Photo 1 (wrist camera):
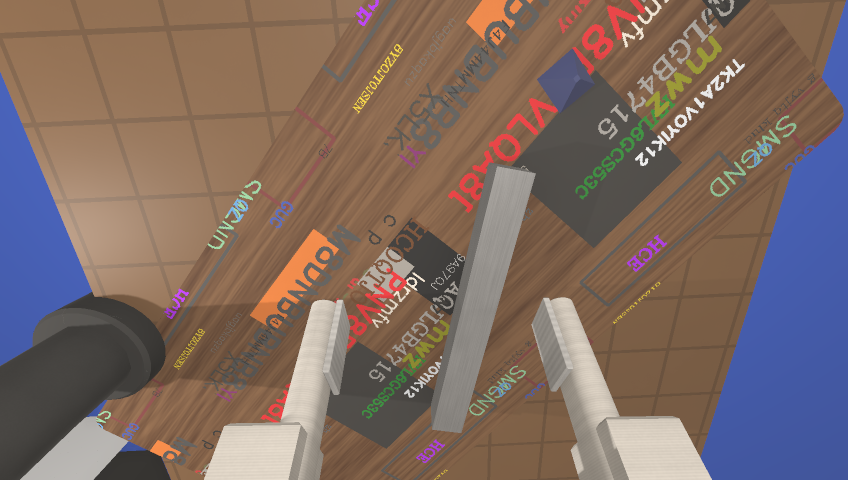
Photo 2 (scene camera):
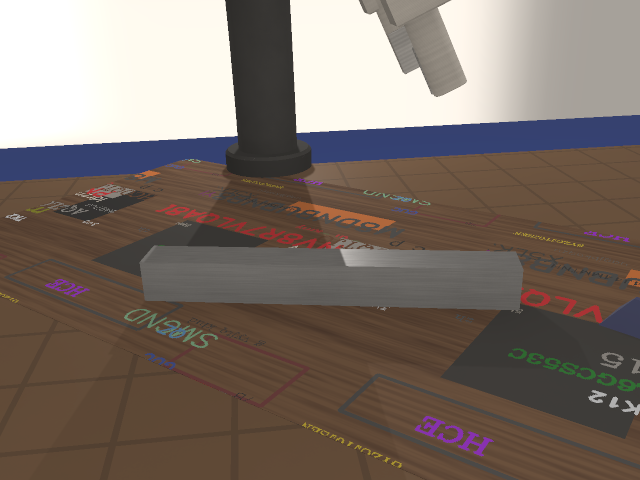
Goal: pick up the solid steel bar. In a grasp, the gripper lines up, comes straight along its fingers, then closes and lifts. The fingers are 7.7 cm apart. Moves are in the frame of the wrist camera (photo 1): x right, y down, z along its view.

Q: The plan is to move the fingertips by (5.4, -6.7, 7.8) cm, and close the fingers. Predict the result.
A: The fingers miss it, and close on air.

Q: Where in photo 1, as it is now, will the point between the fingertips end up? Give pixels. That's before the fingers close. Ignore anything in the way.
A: (518, 181)

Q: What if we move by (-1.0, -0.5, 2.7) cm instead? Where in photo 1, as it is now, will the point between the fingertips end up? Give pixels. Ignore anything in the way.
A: (417, 289)

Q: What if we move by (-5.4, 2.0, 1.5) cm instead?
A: (320, 349)
